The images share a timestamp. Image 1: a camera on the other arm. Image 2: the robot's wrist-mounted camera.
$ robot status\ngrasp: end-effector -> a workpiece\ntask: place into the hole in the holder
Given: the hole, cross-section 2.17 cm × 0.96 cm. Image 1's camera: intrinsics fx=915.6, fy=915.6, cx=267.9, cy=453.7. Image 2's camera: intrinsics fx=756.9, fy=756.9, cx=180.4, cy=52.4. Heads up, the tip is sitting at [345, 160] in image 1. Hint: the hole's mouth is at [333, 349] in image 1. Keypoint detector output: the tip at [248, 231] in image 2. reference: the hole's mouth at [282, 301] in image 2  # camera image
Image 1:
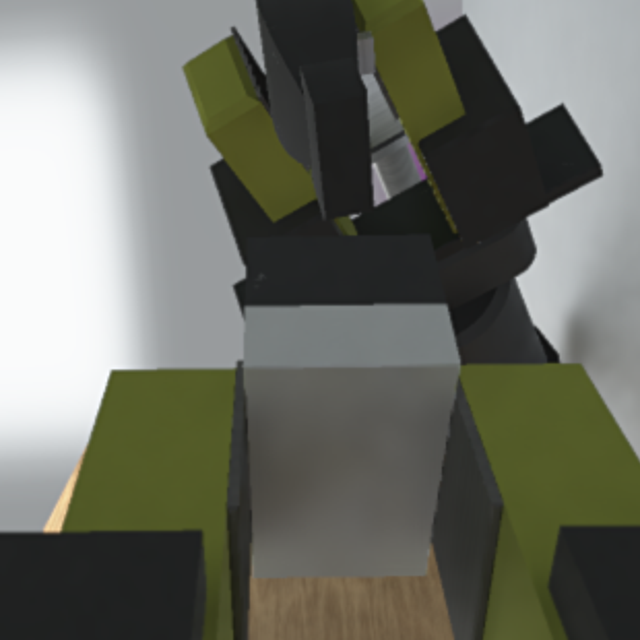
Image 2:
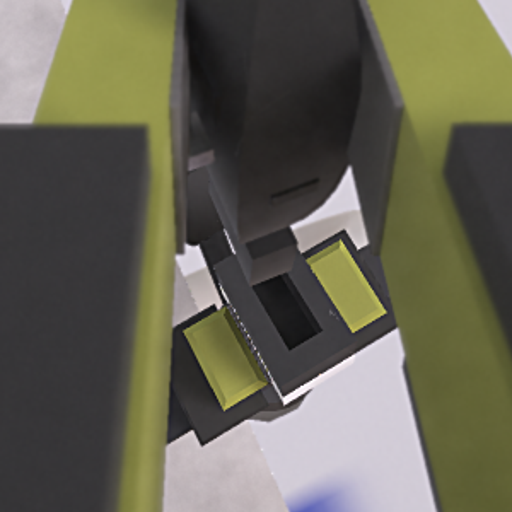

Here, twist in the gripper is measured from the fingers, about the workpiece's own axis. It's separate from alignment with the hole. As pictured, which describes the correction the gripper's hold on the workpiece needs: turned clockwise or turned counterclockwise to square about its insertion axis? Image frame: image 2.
It needs to be turned clockwise.
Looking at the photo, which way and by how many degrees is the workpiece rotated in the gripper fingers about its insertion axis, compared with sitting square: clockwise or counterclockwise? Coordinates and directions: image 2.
counterclockwise, 22°
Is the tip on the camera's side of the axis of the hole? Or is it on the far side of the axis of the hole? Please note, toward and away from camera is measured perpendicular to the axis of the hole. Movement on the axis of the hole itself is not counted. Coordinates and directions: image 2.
Far side
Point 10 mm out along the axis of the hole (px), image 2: [280, 289]
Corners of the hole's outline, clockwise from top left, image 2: [243, 273], [276, 255], [323, 330], [289, 351]
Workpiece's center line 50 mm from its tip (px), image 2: [259, 104]
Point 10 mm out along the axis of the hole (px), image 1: [330, 304]
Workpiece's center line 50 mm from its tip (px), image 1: [307, 56]
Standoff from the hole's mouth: 46.1 mm
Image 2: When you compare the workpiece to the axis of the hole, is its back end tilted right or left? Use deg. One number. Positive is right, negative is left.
+6
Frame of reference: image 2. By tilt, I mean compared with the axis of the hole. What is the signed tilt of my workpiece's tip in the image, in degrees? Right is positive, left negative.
-6°
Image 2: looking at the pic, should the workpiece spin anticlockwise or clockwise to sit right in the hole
anticlockwise
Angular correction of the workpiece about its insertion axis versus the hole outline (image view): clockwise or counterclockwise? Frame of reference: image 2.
counterclockwise
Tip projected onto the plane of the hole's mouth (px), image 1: [367, 330]
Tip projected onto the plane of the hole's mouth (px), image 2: [261, 299]
